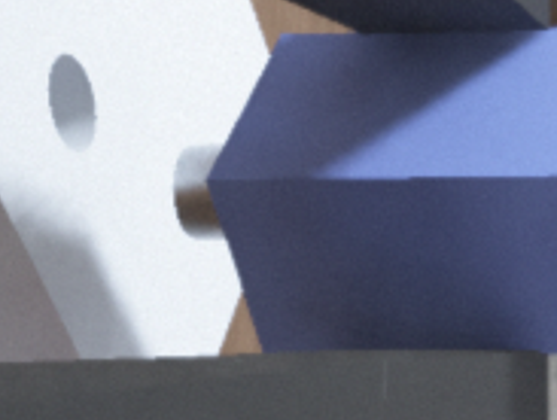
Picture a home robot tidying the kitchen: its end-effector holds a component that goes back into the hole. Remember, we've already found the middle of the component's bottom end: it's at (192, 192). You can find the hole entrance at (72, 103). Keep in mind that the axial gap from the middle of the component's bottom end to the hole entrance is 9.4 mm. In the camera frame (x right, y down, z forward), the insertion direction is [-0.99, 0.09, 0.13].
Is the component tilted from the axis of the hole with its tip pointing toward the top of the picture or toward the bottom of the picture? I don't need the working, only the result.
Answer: Up
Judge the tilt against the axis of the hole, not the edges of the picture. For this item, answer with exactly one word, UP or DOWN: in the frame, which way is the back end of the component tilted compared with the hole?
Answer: DOWN
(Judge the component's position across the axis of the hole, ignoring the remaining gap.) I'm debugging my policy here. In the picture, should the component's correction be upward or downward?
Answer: Upward
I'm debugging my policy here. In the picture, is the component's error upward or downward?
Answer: Downward
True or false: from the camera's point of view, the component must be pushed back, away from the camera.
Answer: True
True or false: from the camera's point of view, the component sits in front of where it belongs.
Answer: True
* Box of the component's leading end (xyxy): [171, 144, 211, 240]
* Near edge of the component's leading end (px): (171, 195)
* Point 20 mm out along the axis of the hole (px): (329, 74)
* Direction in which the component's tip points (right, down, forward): [-0.99, 0.00, 0.13]
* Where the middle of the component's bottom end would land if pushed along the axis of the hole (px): (71, 204)
